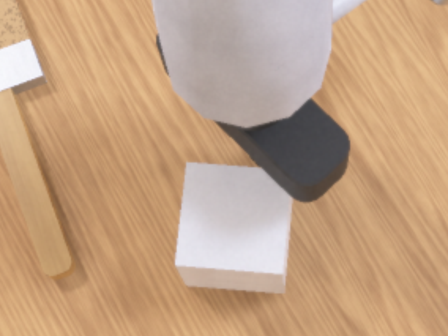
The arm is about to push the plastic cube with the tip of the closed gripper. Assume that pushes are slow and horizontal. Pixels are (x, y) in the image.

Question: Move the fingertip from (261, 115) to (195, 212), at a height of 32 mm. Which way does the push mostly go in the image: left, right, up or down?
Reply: down

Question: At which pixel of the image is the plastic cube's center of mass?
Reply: (237, 230)

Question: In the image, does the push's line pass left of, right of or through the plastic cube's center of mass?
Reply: Left of it

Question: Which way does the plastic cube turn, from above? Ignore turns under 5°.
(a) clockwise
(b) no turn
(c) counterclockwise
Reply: c
